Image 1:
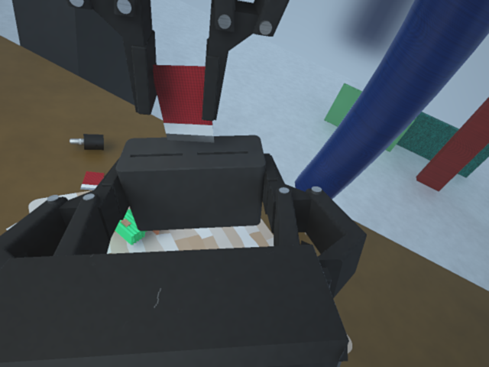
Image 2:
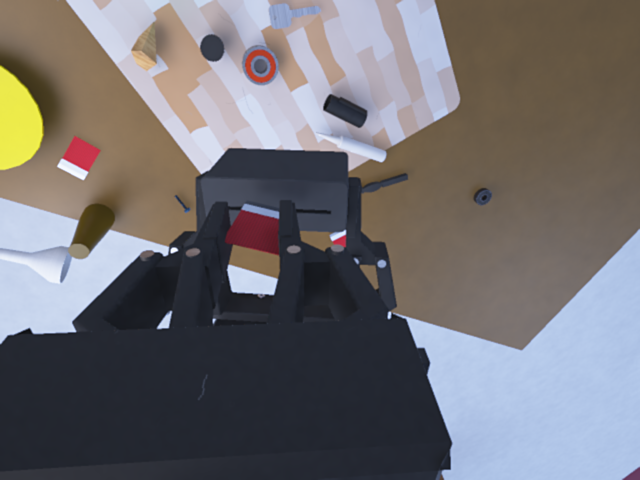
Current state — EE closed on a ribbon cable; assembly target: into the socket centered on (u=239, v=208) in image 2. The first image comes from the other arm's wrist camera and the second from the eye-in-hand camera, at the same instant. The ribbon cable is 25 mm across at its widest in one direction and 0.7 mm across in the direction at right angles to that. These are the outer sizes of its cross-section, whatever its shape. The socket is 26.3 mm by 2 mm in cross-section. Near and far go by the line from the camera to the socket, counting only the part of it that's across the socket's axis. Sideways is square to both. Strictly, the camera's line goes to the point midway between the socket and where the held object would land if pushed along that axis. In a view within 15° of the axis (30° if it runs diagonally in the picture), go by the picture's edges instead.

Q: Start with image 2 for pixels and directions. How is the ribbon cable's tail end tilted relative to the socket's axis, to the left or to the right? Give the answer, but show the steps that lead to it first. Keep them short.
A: Leading end at [271, 206]
30 mm back along its center line: [256, 237]
If it were straight, that would be at [259, 238]
The difference has a component of 2.4 px to the left
At about 2.36 px/mm, that's 2.4 / 2.36 = 1.0 mm
Its tail end leans asin(1.0 / 30) = 2° that way, so its leading end points to the right
Answer: Left
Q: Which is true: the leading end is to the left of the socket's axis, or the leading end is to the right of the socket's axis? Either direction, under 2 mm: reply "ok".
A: Right
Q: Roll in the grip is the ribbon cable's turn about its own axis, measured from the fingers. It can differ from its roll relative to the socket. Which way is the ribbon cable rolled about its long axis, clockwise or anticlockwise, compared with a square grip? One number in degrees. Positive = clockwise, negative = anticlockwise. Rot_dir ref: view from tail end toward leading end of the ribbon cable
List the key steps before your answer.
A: Across its leading end, its midline runs from [247, 200] to [295, 212]
Square in the fingers, that would run from [247, 205] to [295, 208]
So it's rolled about 12° clockwise
Answer: 12
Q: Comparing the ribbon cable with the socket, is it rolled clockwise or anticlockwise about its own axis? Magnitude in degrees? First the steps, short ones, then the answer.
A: Across its leading end, its midline runs from [247, 200] to [295, 212]
Matched to the socket, that would run from [247, 205] to [295, 208]
So it's rolled about 12° clockwise
Answer: Clockwise, 12°
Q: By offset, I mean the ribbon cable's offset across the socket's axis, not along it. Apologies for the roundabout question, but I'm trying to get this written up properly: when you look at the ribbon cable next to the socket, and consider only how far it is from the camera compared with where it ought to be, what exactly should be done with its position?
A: Move it farther from the camera
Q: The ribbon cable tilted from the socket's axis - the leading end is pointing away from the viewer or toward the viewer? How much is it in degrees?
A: Toward, 1°
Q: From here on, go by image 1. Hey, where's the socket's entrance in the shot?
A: [156, 154]
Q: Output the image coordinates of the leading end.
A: [190, 140]
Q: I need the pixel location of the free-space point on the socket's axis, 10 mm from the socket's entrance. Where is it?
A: [153, 138]
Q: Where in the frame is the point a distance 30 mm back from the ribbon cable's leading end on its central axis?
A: [181, 84]
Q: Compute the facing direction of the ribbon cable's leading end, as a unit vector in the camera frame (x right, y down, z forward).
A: [0.02, 0.74, 0.67]
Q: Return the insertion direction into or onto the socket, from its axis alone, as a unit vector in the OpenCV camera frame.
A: [-0.02, 0.74, 0.67]
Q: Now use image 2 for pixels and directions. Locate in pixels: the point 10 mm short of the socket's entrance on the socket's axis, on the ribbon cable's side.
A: [234, 217]
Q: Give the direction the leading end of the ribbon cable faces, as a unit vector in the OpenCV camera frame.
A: [0.10, -0.52, 0.85]
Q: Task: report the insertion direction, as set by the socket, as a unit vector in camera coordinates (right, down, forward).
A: [0.06, -0.52, 0.85]
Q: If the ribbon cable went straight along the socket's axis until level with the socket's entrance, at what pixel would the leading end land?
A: [273, 202]
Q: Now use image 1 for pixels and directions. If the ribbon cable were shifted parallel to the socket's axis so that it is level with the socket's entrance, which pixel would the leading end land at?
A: [191, 148]
